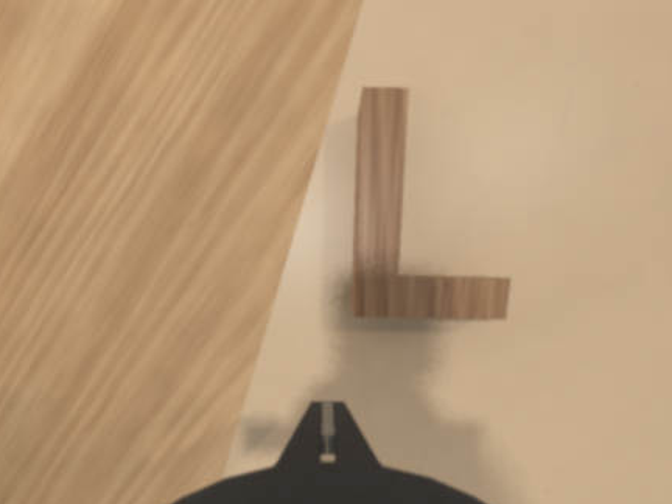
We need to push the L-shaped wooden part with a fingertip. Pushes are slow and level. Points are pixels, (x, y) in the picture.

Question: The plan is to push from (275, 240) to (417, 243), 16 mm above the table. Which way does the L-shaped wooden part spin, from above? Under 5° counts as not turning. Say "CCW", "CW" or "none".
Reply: none
